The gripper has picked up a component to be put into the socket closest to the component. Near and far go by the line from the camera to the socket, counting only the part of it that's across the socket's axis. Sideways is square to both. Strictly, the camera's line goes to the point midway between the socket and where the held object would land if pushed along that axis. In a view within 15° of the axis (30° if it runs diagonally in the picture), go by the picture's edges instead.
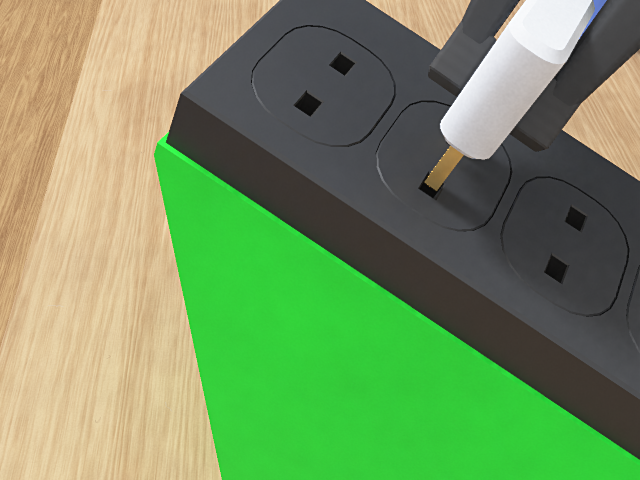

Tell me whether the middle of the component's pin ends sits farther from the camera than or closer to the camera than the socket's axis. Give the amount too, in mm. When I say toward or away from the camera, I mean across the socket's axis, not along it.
1.3 mm closer
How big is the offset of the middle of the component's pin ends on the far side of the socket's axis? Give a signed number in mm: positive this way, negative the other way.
-1.3
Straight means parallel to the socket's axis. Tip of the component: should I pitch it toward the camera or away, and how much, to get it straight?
Away, 5°
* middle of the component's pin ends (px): (447, 161)
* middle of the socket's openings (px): (446, 162)
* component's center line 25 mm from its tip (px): (495, 96)
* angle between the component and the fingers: 39°
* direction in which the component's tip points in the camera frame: [-0.38, 0.60, 0.71]
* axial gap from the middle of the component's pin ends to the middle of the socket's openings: 1.4 mm
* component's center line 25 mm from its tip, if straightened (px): (492, 101)
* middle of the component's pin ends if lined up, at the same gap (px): (448, 159)
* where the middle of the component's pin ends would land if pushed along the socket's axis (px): (444, 165)
